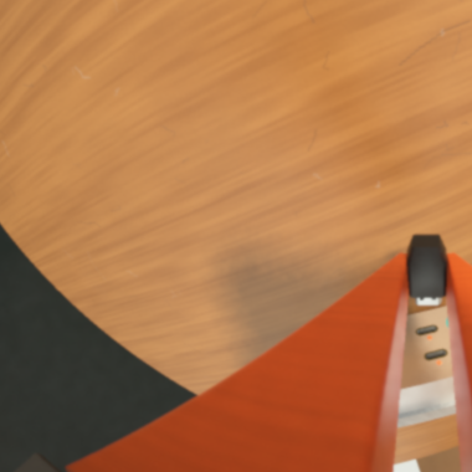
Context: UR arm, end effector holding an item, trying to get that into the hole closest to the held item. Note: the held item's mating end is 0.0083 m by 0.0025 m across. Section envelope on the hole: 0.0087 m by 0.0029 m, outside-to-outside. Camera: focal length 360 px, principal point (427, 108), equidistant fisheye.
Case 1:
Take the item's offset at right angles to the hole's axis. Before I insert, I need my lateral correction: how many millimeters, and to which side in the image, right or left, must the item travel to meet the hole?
2.8 mm, right
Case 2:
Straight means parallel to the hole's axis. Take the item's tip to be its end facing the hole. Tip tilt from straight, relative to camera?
3° toward the camera.
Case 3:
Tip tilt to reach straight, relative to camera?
3° away from the camera.
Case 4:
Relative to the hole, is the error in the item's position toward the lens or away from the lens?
Toward the lens
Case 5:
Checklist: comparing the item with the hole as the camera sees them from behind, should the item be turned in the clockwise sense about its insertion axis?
No
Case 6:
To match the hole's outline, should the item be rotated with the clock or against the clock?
against
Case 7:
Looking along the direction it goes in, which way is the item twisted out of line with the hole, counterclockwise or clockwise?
It's twisted 16° clockwise out of line.
